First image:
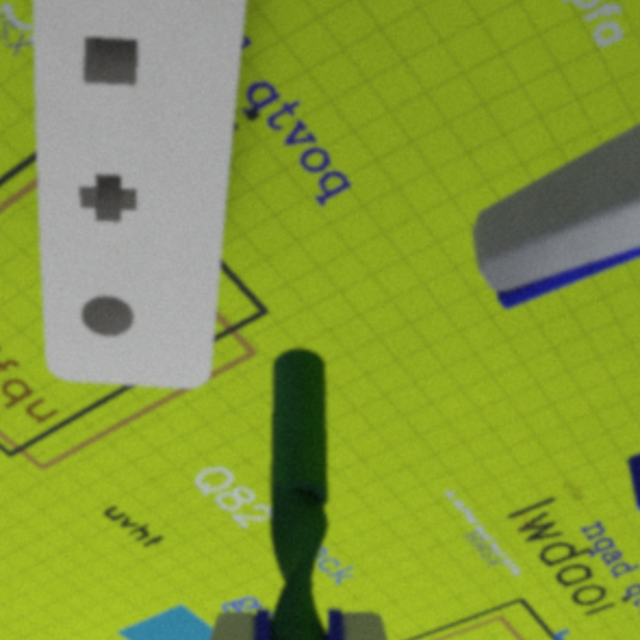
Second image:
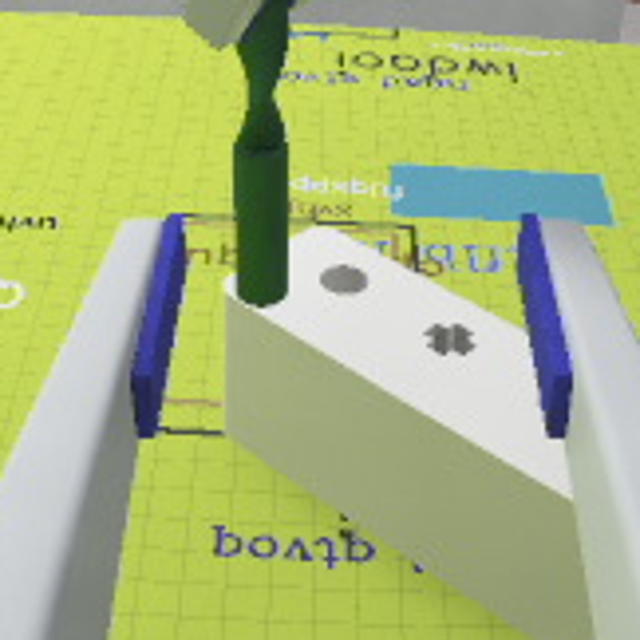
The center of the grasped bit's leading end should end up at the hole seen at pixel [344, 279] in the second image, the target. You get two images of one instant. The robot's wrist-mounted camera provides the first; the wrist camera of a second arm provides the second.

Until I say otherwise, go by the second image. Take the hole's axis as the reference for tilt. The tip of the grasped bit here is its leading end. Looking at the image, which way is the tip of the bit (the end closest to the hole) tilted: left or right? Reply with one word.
right
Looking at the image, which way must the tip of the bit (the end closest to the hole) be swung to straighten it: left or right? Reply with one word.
left
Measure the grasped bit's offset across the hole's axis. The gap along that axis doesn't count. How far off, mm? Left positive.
17.3 mm
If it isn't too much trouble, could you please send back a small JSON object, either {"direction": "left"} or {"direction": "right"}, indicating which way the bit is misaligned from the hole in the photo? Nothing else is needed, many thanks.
{"direction": "left"}
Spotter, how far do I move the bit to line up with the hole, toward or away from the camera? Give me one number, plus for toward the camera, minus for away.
-37.6 mm
